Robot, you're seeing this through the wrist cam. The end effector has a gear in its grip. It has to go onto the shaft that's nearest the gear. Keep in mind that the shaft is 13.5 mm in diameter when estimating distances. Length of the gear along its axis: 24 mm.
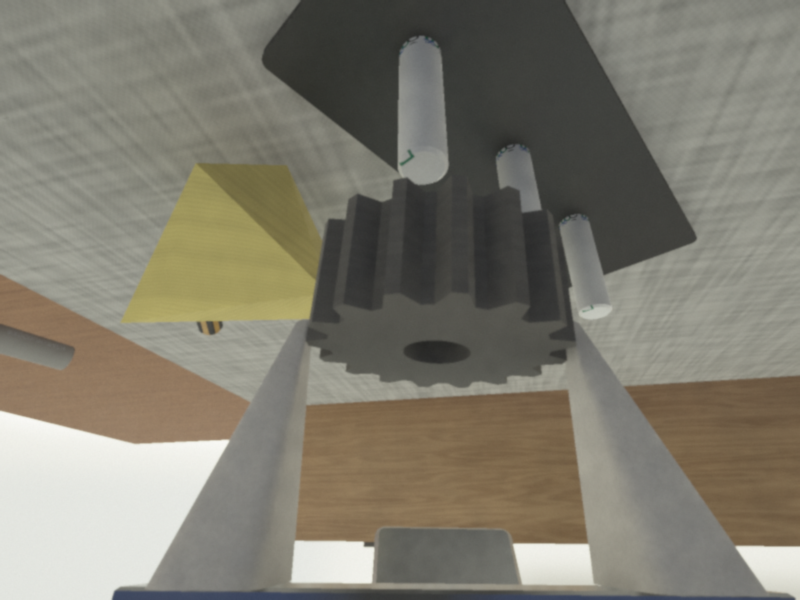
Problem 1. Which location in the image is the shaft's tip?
(423, 168)
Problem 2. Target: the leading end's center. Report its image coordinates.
(438, 257)
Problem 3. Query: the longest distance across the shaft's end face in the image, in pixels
43
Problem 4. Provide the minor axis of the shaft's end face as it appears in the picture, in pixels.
33
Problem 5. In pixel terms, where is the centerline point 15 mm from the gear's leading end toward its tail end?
(437, 315)
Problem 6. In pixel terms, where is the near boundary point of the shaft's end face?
(422, 151)
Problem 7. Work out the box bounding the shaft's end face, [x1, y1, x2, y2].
[401, 151, 444, 184]
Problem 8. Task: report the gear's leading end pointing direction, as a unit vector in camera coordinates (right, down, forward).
[0.06, -0.89, 0.45]
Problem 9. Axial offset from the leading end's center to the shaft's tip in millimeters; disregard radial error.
28 mm
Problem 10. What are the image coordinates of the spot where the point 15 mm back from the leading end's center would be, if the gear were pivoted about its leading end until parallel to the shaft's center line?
(440, 314)
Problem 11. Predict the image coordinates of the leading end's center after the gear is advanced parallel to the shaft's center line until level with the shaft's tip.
(434, 170)
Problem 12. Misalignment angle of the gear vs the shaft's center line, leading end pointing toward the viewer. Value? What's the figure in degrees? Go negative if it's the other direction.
2
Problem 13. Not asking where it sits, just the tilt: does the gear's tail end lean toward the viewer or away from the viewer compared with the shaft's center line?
Away
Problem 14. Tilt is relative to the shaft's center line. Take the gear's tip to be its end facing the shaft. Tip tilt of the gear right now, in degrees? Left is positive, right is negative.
-3°
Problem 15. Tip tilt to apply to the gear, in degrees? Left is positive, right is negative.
+3°
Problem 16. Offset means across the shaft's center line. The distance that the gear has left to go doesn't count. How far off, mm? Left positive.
-3 mm
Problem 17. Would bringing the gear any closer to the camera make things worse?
No
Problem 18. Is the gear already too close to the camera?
No
